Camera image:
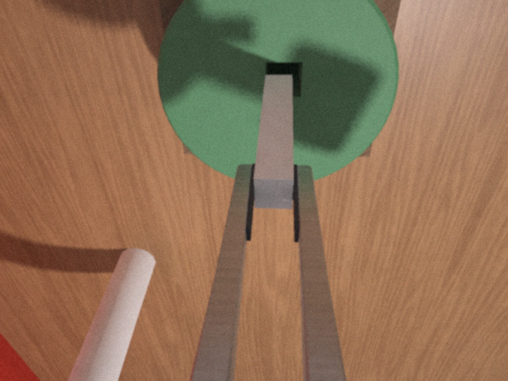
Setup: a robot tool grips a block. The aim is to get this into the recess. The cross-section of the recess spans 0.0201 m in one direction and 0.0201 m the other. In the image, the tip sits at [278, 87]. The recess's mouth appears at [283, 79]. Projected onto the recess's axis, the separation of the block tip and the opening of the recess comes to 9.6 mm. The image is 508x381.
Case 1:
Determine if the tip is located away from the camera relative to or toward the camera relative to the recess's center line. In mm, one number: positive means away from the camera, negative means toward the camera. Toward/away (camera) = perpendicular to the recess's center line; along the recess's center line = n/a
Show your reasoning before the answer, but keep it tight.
Tip at [278, 87], recess at [283, 79]
Gap along the axis ≈ 9.6 mm
Pushed straight in, it lands at [278, 80]
Its miss has a component of 0.2 px away from the camera
Scale that way ≈ 1.71 px/mm
Offset = 0.2 / 1.71 = 0.1 mm
=> +0.1
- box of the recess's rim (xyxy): [265, 62, 302, 96]
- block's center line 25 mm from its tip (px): [277, 109]
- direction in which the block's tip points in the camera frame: [0.07, -0.64, 0.77]
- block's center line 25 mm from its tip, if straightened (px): [277, 109]
